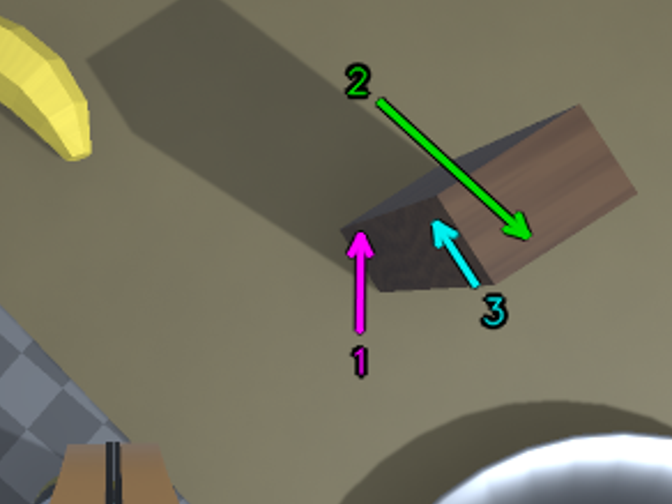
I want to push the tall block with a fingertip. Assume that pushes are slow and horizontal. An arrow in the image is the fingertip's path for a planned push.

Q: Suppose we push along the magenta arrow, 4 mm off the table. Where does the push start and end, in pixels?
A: From (359, 330) to (360, 235)

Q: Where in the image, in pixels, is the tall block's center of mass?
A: (462, 214)

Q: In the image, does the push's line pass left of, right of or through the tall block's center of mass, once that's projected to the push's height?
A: Left of it

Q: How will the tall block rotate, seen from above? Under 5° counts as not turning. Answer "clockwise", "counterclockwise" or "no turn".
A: clockwise
